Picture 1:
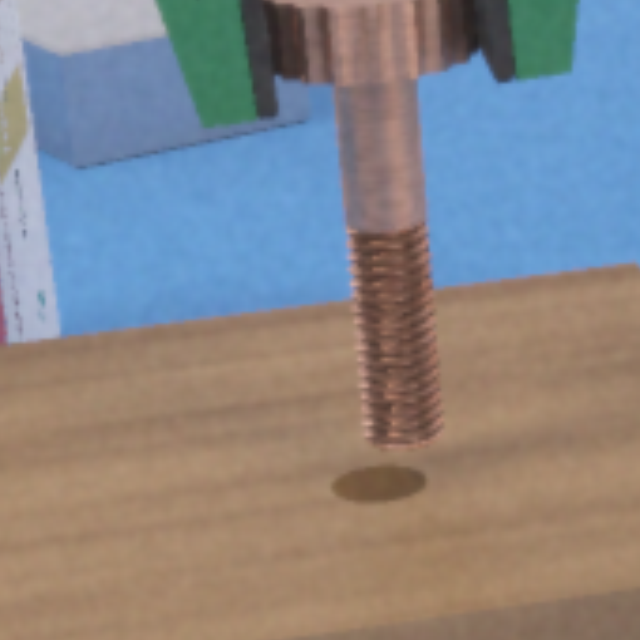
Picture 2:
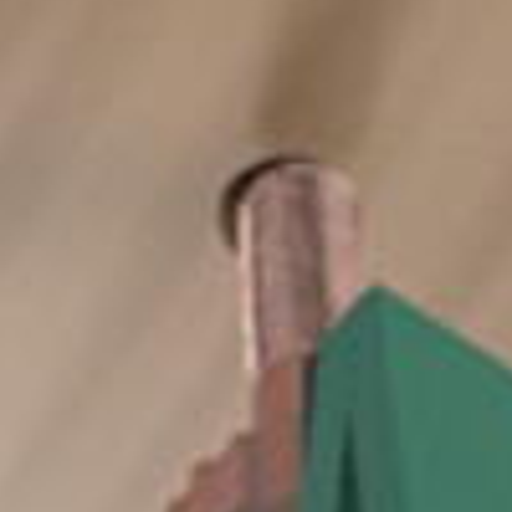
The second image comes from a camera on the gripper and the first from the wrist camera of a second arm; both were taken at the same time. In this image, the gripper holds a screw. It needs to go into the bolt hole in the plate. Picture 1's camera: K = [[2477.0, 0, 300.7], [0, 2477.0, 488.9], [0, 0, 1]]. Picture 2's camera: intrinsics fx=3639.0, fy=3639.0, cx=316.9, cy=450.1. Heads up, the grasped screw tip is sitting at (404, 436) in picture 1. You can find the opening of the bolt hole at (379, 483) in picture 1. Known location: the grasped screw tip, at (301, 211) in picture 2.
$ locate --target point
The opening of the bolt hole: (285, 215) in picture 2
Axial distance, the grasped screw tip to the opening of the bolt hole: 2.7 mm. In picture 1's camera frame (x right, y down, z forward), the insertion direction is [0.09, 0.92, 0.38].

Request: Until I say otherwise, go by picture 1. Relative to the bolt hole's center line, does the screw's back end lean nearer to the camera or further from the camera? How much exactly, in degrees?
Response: Nearer, 1°
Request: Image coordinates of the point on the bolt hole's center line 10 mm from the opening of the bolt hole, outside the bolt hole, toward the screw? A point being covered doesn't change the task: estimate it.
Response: (366, 327)
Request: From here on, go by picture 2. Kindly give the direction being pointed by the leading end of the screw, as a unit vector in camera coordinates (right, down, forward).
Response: [-0.04, -0.58, 0.81]
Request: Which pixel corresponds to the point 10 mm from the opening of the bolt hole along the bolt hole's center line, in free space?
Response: (291, 343)
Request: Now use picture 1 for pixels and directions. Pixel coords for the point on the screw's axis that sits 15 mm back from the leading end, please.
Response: (384, 197)
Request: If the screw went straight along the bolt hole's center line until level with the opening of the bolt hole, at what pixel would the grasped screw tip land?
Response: (407, 477)
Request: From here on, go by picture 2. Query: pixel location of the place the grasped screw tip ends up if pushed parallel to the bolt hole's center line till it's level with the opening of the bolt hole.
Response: (299, 178)
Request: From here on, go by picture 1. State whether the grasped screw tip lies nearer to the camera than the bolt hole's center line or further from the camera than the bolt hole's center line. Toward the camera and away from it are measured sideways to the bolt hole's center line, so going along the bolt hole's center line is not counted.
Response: Further
